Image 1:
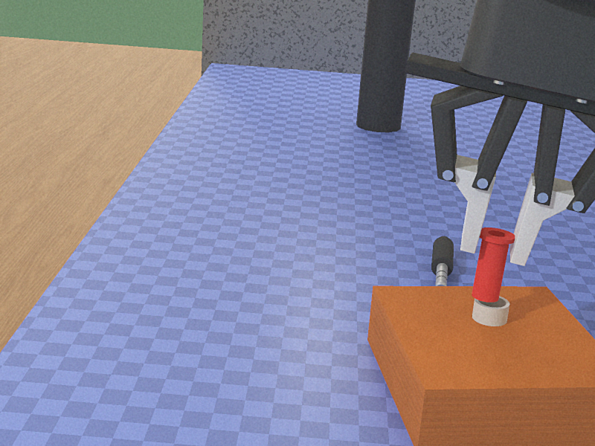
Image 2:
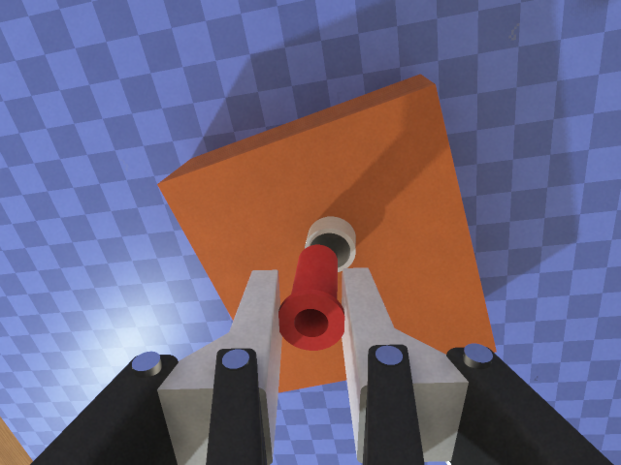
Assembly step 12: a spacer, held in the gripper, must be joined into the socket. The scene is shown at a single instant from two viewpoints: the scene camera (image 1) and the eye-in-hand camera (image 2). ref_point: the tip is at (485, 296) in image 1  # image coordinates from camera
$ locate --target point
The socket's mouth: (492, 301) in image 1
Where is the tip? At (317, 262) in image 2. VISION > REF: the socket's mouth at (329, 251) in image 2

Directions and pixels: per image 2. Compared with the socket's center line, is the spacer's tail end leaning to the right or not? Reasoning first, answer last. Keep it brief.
Tip at (317, 262)
30 mm back along its center line: (311, 321)
If it were straight, that would be at (306, 325)
The difference has a component of 3.9 px to the right
At about 4.13 px/mm, that's 3.9 / 4.13 = 0.9 mm
Its tail end leans asin(0.9 / 30) = 2° that way, so its tip points to the left
=> yes
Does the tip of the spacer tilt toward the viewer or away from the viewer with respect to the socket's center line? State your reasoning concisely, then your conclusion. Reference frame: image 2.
If it were straight, the spacer would be seen about 31° from end-on
It's seen about 28° from end-on
Its tail end leans 31 - 28 = 3° toward the viewer, so its tip points away from the viewer
=> away
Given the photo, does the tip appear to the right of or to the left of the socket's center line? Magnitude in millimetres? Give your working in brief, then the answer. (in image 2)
Tip at (317, 262), socket at (329, 251)
Gap along the axis ≈ 2.9 mm
Pushed straight in, it lands at (318, 257)
Its miss has a component of 10.1 px to the left
Scale that way ≈ 3.19 px/mm
Offset = 10.1 / 3.19 = 3.2 mm
=> 3.2 mm left
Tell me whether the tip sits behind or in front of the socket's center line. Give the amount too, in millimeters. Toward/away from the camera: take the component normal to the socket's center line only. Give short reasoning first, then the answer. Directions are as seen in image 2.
Image 2: tip at (317, 262), socket at (329, 251)
Image 1: tip at (485, 296), socket at (492, 301)
Let g be the gap along the axis, d the offset away from image 2's camera, and s the offset to the right in image 2
s ≈ -3.2 mm
In image 2 it looks 3.9 mm out along the axis: 0.49 g + 0.87 d + 0.02 s = 3.9
In image 1 it looks 1.6 mm out along the axis: 0.92 g - 0.4 d - 0.04 s = 1.6
Solving: g = 2.9 mm, d = 2.9 mm
=> 2.9 mm behind
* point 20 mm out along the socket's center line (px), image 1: (498, 261)
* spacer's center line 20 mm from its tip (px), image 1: (492, 256)
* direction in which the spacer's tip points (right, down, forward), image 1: [-0.11, 0.94, 0.31]
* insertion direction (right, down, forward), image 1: [-0.07, 0.93, 0.35]
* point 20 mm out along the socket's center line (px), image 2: (325, 287)
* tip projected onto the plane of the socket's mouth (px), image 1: (484, 302)
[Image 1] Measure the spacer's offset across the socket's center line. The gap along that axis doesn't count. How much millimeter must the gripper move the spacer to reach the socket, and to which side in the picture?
3.4 mm to the right
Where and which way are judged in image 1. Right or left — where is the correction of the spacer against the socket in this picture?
Right
